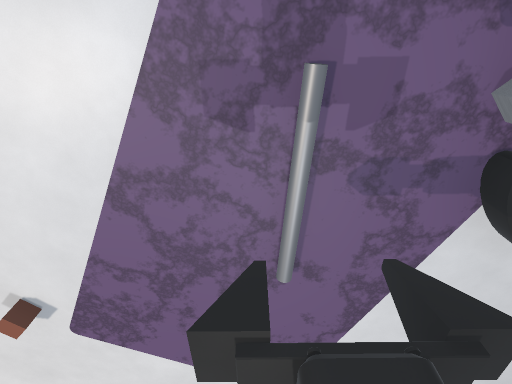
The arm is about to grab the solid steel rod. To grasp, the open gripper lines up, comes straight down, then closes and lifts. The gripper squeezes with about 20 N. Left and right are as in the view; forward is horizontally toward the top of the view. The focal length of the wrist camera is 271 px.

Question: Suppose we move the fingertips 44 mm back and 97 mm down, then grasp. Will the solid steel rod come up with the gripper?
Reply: Yes
